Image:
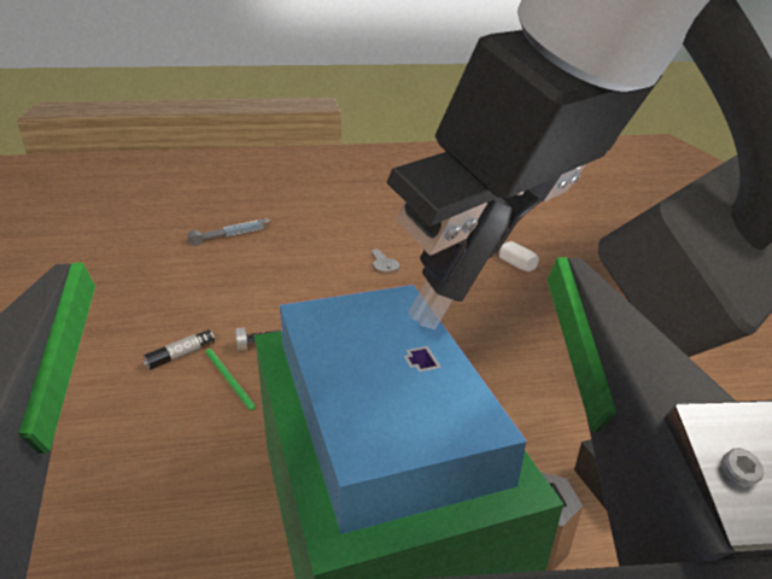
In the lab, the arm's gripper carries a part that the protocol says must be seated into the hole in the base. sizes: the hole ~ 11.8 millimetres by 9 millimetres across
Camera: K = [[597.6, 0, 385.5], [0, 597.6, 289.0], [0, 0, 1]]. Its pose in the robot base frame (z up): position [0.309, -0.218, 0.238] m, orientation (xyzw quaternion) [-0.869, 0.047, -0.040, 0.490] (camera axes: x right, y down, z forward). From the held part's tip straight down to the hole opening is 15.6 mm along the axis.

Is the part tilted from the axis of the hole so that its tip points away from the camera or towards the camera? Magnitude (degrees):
towards, 11°
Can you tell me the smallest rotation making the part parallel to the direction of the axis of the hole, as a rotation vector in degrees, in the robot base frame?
[5, -26, 0]
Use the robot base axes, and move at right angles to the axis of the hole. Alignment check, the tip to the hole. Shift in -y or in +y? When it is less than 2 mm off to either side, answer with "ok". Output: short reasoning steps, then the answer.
Move right ≈ 1.6 mm, along [0.98, -0.21, 0.00]
Move away from the camera ≈ -3.6 mm, along [0.21, 0.98, 0.00]
y: 1.6 × -0.21 + -3.6 × 0.98 = -3.9 mm
So: -y
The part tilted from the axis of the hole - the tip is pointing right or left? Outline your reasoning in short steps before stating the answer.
Tip at [422, 319]
50 mm back along its center line: [489, 204]
If it were straight, that would be at [430, 196]
The difference has a component of 61.2 px right
At about 2.93 px/mm, that's 61.2 / 2.93 = 20.9 mm
Its upper end leans asin(20.9 / 50) = 25° that way, so its tip points left
So: left
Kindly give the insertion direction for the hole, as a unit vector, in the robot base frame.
[0.00, 0.00, -1.00]
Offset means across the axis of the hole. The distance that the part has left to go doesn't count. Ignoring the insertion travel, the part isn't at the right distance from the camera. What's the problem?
It's too far from the camera.
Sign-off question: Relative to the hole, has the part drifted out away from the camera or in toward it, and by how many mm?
Out away from the camera, 3.6 mm
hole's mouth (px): [423, 358]
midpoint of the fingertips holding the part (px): [458, 257]
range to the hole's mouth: 23.3 cm
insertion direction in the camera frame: [-0.02, 0.86, 0.52]
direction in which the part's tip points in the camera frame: [-0.45, 0.82, 0.34]
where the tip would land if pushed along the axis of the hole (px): [419, 352]
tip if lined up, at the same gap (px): [425, 325]
